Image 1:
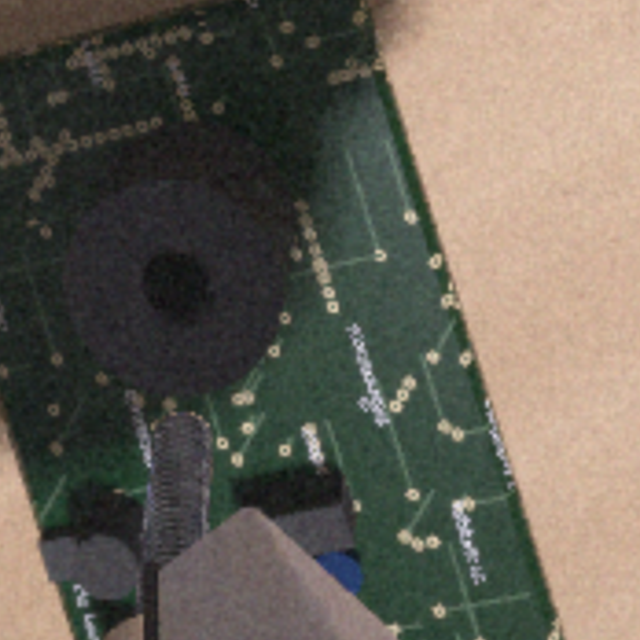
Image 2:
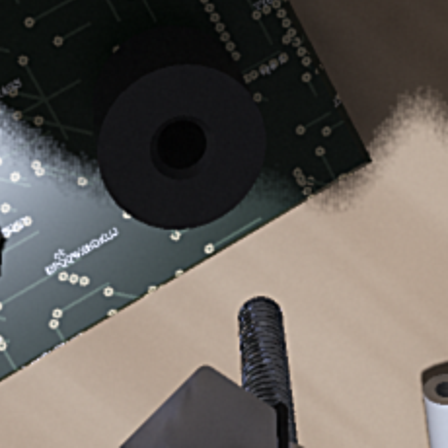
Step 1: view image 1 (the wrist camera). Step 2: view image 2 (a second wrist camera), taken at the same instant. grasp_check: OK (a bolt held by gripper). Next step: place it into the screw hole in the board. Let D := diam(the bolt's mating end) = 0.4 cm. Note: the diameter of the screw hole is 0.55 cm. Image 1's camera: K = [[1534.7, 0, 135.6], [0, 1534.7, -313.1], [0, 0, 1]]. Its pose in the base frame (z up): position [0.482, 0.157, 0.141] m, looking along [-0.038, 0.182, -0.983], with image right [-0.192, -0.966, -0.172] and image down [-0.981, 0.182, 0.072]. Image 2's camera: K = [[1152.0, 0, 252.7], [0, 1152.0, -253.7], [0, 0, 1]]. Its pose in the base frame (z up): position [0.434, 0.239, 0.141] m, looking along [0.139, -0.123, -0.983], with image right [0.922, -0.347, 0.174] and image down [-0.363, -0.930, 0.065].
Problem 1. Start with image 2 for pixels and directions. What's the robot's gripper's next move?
Swing the bolt's back end 8° right and 4° to the near side, pivoting on its leading end. Shift the bolt 2.4 mm left and 5.0 mm to the near side. Then push it straight in.
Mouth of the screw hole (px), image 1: [172, 288]
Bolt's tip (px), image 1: [182, 436]
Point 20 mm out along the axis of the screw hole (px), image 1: [130, 419]
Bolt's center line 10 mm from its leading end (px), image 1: [174, 552]
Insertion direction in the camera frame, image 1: [0.17, -0.07, 0.98]
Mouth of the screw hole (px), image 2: [182, 147]
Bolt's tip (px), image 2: [260, 315]
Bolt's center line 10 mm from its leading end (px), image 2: [267, 399]
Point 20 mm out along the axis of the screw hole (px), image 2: [207, 236]
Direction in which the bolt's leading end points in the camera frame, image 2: [-0.05, -0.18, 0.98]
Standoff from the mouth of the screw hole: 26.6 mm
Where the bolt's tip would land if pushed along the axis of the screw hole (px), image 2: [216, 181]
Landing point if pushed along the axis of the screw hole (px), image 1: [228, 257]
